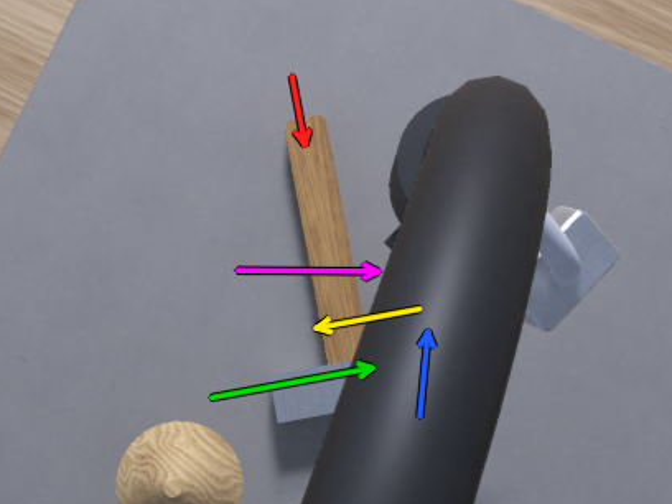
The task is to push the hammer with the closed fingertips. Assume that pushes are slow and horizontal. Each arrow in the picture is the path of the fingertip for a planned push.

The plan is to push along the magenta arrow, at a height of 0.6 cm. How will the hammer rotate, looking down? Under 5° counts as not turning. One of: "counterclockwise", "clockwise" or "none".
clockwise
